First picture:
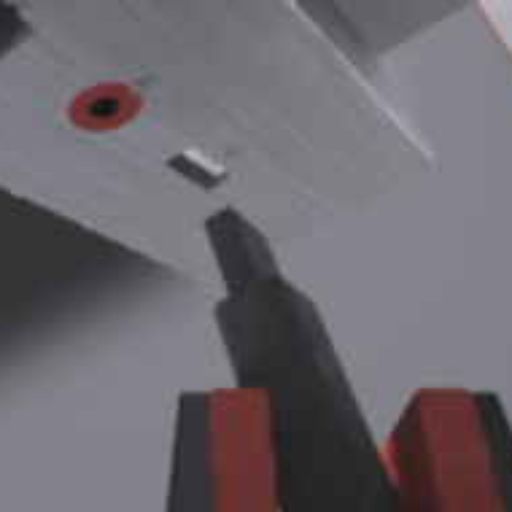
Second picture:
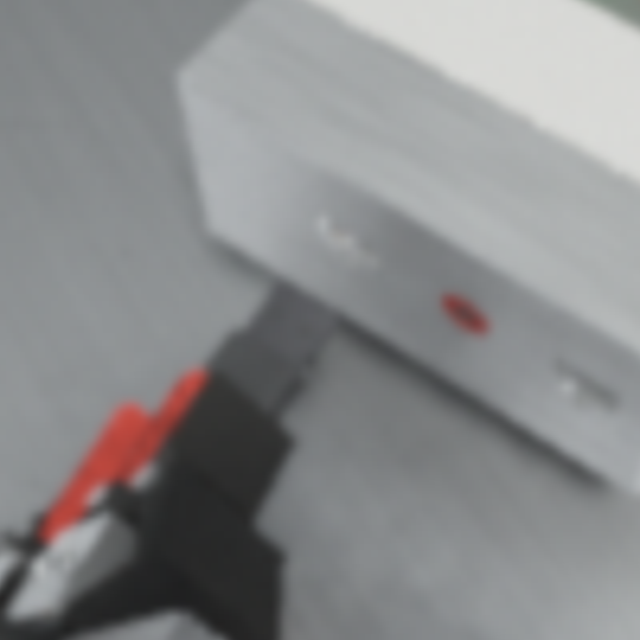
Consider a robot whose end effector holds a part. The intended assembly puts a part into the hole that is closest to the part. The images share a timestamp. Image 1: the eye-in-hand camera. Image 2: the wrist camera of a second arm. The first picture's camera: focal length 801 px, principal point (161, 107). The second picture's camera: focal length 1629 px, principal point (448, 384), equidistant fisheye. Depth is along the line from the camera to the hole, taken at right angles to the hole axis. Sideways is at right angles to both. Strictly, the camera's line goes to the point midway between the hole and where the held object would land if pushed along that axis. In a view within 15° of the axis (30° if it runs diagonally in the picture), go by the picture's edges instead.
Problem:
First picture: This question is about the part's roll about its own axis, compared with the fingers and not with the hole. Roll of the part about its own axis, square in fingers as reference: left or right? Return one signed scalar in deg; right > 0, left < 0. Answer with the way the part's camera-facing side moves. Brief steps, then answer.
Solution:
Across its tip, its midline runs from (221, 236) to (248, 221)
Square in the fingers, that would run from (219, 232) to (250, 225)
So it's rolled about 31° left
=> -31
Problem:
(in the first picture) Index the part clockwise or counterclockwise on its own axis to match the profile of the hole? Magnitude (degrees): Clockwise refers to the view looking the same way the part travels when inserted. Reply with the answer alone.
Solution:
counterclockwise, 5 degrees
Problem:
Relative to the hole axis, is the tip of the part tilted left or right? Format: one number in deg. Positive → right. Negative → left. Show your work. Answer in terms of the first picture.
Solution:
Tip at (234, 228)
30 mm back along its center line: (317, 442)
If it were straight, that would be at (309, 449)
The difference has a component of 9.8 px right
At about 8.7 px/mm, that's 9.8 / 8.7 = 1.1 mm
Its rear end leans asin(1.1 / 30) = 2° that way, so its tip points left
=> -2
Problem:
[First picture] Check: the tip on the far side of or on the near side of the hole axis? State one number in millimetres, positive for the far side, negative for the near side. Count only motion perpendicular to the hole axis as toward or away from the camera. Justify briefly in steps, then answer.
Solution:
The first picture: tip at (234, 228), hole at (199, 169)
The second picture: tip at (311, 301), hole at (352, 245)
Let g be the gap along the axis, d the offset away from the first picture's camera, and s the offset to the right in the first picture
s ≈ 2.2 mm
In the first picture it looks 9.2 mm out along the axis: 0.85 g + 0.53 d - 0.01 s = 9.2
In the second picture it looks 0.8 mm across the axis (right is positive): -1.0 d - 0.02 s = 0.8
Solving: g = 11.4 mm, d = -0.8 mm
=> -0.8
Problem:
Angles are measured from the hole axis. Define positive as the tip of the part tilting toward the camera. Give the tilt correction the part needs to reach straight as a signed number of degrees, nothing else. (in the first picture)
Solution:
3
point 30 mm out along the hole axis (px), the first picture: (261, 363)
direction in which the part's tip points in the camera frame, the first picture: [-0.26, -0.72, 0.65]
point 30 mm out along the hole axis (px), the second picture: (241, 378)
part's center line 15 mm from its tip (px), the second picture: (258, 372)
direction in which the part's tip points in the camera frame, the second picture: [0.54, -0.77, 0.33]
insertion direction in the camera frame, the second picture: [0.57, -0.73, 0.37]
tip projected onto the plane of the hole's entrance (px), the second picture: (352, 252)
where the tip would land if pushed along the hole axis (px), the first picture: (212, 162)
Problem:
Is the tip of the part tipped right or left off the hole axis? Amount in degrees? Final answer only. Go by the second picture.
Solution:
left, 3 degrees
